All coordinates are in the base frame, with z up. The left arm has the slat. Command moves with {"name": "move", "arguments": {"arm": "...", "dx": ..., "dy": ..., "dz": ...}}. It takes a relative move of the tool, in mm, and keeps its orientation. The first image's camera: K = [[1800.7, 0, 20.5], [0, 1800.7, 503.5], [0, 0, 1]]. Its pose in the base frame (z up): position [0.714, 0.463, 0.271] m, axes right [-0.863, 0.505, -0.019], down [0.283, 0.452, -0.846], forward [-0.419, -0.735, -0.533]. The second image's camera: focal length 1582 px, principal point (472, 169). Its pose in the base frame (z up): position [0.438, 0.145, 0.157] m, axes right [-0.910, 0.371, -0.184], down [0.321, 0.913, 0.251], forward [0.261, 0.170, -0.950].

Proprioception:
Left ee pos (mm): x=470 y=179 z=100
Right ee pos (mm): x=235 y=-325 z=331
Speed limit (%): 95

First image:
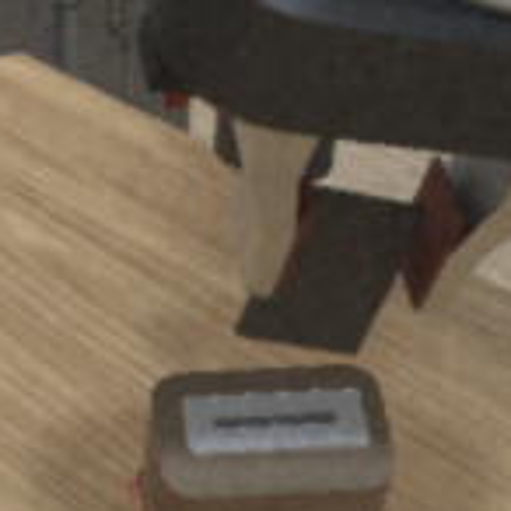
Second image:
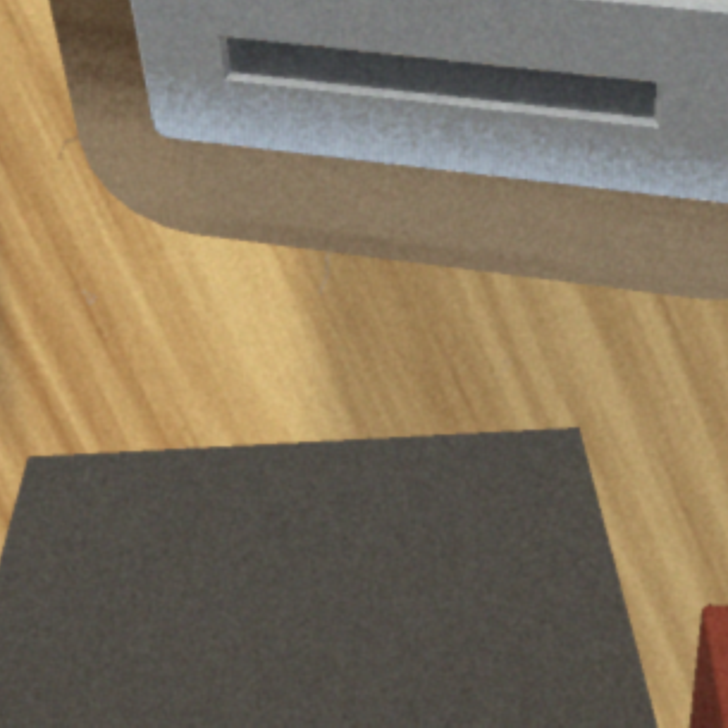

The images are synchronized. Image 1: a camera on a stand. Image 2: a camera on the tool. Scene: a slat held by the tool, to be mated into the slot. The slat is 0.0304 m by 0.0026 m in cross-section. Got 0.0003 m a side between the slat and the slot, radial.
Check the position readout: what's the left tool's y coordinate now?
179
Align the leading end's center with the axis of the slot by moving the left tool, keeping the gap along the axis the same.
{"name": "move", "arguments": {"arm": "left", "dx": -1, "dy": -2, "dz": 1}}
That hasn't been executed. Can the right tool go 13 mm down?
{"name": "move", "arguments": {"arm": "right", "dx": 0, "dy": 0, "dz": -13}}
